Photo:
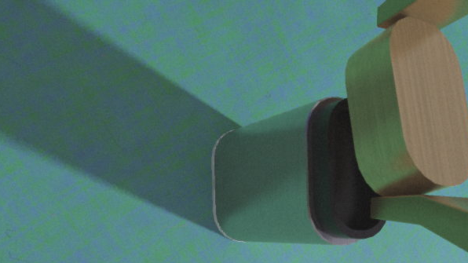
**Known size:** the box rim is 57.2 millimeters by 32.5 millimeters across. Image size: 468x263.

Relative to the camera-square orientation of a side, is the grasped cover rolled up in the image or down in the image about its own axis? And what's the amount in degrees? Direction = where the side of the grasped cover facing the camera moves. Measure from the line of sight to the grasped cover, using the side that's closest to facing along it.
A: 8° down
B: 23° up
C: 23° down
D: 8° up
B

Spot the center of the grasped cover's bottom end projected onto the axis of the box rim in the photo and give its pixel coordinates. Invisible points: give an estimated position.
(379, 165)

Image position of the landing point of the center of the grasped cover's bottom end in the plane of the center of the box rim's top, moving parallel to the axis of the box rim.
(367, 127)

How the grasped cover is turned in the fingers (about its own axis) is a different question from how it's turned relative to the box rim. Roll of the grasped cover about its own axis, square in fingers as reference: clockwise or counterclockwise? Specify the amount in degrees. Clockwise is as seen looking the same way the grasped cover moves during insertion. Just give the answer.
Counterclockwise, 4°

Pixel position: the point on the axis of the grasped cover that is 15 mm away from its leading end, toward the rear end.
(414, 109)

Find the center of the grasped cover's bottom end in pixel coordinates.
(386, 123)

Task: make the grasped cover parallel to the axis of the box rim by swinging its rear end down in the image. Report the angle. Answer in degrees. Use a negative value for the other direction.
9

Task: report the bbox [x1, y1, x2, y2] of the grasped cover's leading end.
[344, 48, 424, 200]

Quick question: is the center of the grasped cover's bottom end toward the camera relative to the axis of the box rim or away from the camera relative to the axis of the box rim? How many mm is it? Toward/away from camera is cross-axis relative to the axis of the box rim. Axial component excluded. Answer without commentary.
Away, 8.1 mm

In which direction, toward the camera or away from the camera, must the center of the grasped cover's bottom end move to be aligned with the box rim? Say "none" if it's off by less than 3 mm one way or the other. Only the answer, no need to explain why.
Toward

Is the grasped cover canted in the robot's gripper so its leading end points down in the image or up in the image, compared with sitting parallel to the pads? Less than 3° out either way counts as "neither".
Down

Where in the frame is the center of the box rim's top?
(360, 168)

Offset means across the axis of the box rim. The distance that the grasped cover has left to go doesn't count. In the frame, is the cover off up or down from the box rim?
up

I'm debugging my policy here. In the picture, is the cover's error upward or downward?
Upward

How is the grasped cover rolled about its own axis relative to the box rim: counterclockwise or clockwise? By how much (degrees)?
0°

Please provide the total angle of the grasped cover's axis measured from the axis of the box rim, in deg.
9°
